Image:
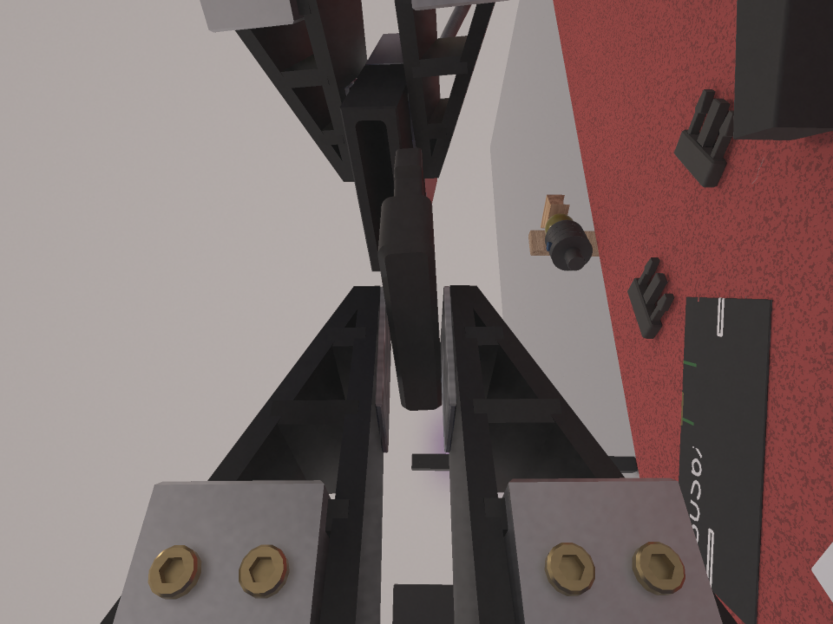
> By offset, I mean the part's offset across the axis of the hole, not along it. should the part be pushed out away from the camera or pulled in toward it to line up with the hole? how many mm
pushed out away from the camera, 2 mm
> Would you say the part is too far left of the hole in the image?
No
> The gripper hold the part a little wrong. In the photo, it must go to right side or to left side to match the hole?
Left side
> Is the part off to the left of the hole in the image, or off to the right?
It's off to the right.
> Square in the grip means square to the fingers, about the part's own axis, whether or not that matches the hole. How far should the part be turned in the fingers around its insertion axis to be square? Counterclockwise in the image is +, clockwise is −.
-4°
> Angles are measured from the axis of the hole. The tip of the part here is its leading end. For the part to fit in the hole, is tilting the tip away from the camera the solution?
No
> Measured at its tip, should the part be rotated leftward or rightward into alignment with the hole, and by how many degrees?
Rightward, 8°
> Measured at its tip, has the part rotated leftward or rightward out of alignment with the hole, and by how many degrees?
Leftward, 8°
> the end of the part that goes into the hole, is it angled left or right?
left
